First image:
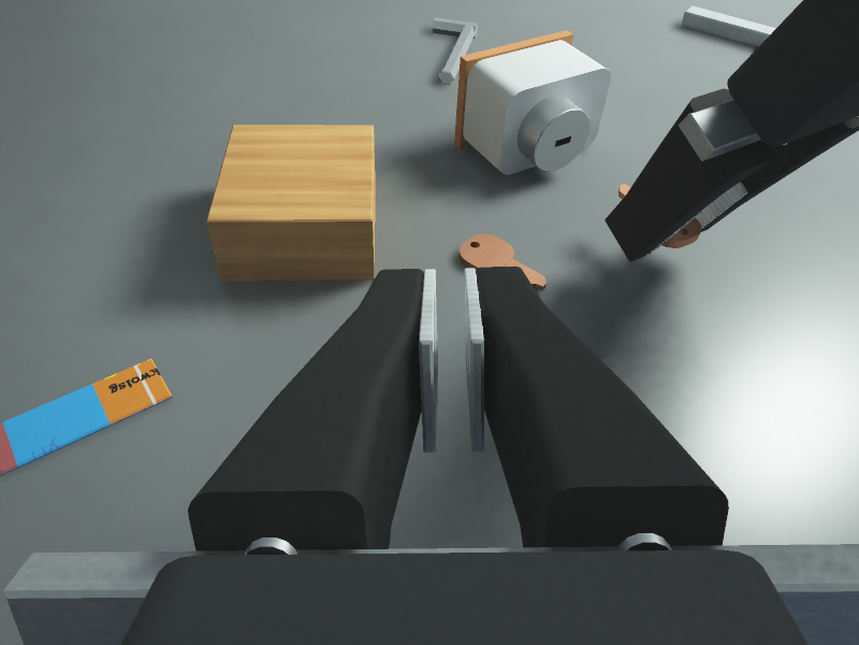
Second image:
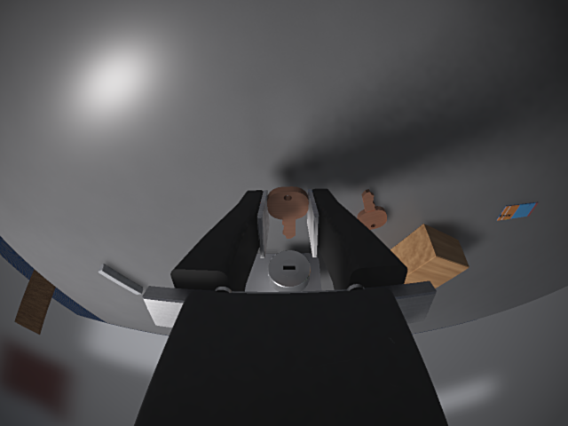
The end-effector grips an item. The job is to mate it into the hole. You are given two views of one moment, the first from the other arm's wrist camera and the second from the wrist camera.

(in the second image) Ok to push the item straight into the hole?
Yes. It's lined up and straight, so guide it straight in.
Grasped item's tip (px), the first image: (621, 187)
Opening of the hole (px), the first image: (563, 141)
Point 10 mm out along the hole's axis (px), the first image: (576, 152)
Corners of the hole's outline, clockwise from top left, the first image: (555, 140), (571, 135), (570, 142), (554, 147)
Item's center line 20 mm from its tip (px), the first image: (654, 213)
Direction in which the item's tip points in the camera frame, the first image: [-0.51, -0.64, 0.57]
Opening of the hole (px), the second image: (289, 267)
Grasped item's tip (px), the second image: (288, 236)
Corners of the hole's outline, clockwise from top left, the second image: (283, 265), (295, 265), (295, 269), (283, 270)
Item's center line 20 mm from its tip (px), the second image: (288, 215)
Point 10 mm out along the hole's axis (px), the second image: (289, 261)
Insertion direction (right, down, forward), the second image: [0.04, 0.66, 0.75]
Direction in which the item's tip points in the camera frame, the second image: [0.04, 0.66, 0.75]
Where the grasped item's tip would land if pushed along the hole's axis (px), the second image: (289, 268)
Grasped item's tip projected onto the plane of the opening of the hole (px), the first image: (563, 140)
